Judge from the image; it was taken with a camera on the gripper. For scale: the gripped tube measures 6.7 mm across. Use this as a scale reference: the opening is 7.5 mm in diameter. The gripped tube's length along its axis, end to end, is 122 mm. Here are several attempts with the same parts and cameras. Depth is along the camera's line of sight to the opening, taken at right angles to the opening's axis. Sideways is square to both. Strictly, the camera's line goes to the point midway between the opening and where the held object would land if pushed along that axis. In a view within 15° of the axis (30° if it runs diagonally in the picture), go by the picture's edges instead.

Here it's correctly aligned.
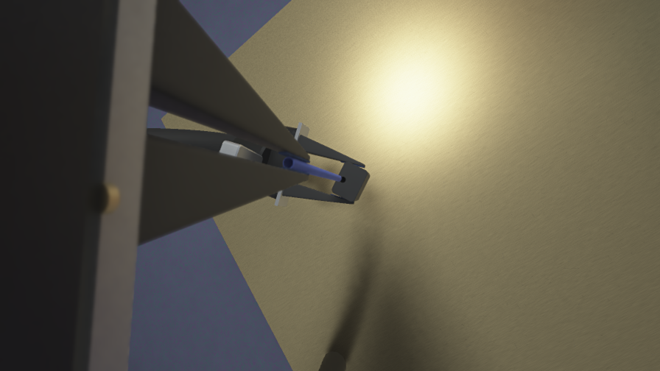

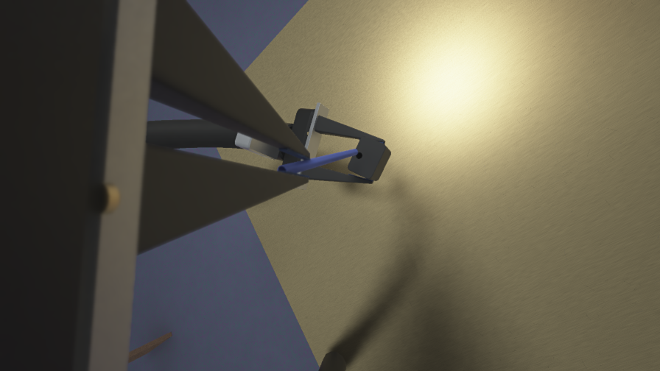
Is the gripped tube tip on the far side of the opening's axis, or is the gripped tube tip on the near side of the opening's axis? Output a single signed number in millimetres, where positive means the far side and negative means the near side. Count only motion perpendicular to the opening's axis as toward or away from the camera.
+0.9

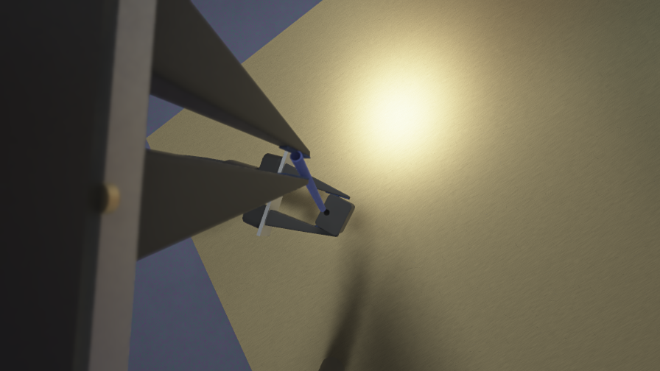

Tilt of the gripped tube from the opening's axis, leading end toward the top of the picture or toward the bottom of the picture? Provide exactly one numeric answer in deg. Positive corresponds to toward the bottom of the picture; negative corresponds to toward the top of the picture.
+13

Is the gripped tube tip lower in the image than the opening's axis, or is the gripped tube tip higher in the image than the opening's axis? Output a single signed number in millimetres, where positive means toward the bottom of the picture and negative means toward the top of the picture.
-4.0

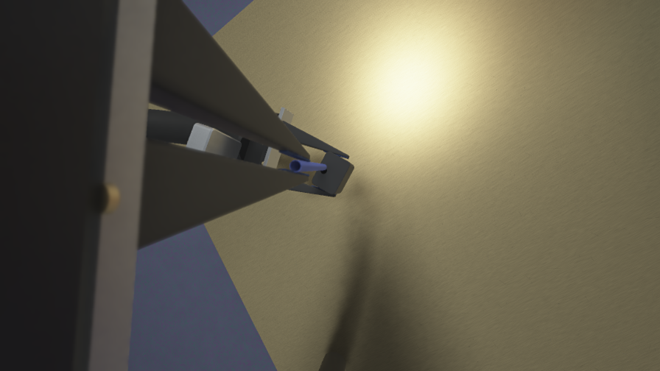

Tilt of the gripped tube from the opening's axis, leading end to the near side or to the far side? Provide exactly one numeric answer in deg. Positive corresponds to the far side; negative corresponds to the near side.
+9

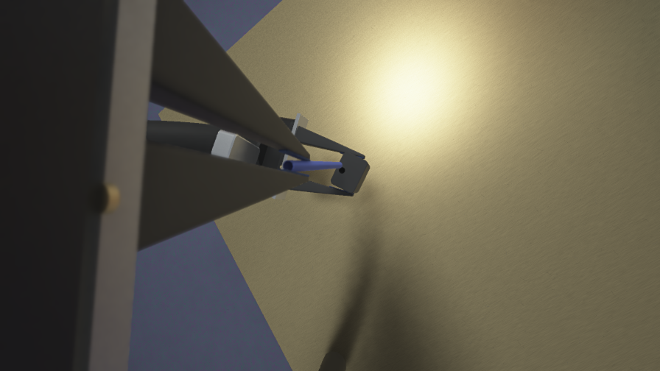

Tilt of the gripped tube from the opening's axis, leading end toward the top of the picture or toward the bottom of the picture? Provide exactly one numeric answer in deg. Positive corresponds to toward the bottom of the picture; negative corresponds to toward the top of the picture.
-8

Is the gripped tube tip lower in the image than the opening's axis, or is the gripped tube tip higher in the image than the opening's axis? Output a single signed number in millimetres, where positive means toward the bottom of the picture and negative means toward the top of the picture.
-4.1

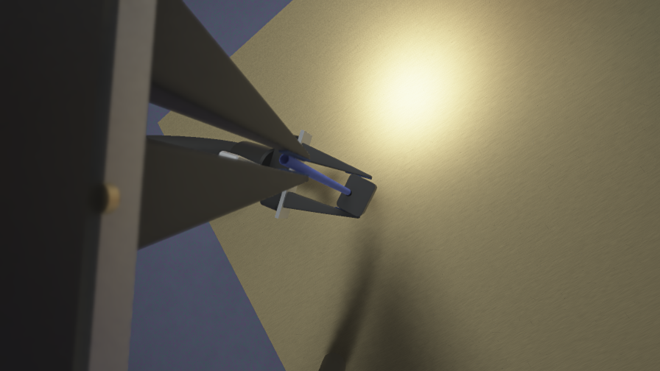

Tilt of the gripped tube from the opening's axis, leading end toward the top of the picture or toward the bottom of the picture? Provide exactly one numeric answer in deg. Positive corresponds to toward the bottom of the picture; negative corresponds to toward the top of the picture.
+8

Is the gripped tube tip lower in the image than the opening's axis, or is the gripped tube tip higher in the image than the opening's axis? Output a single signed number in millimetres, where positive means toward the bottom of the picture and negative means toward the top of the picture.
-1.2
